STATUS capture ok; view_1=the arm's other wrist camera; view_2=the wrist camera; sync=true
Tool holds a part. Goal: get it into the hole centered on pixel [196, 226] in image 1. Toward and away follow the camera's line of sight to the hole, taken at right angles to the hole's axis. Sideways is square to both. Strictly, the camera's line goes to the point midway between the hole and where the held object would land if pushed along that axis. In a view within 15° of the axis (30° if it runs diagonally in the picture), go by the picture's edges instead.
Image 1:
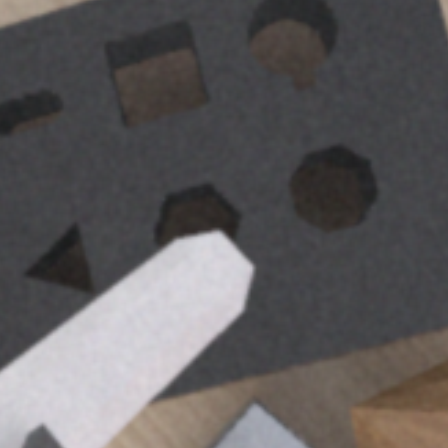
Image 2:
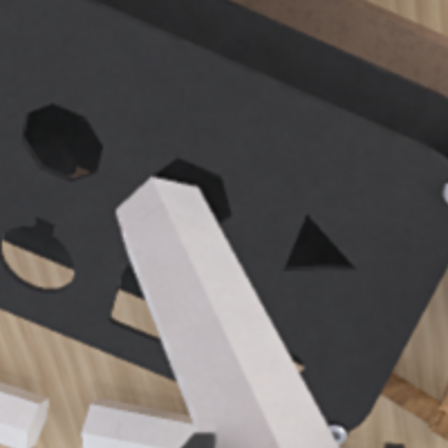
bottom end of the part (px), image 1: (209, 275)
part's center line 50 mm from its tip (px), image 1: (85, 380)
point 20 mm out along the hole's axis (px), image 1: (194, 216)
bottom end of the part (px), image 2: (162, 220)
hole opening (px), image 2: (189, 198)
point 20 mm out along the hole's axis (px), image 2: (158, 249)
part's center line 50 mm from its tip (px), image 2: (226, 358)
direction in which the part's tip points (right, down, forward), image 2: [-0.34, -0.51, 0.79]
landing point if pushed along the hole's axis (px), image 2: (204, 153)
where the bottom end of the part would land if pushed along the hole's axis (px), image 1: (210, 281)
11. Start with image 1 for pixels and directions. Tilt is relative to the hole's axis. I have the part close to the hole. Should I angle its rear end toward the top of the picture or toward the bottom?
Top
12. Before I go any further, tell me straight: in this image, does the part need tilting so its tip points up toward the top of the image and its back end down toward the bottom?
No
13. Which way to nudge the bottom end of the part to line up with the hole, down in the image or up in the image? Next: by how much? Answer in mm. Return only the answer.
up, 11.7 mm
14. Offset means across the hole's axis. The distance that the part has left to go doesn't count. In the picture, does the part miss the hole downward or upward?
It misses downward in the picture.
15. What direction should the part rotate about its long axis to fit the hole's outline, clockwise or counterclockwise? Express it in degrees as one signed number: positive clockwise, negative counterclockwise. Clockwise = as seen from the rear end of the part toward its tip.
-2
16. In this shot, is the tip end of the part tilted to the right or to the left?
It's tilted to the right.
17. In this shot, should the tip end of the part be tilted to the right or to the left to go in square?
It should be tilted to the left.
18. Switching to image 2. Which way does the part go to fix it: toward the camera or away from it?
Away from the camera, 11.8 mm.
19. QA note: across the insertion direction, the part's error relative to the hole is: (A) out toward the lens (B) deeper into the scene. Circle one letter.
A
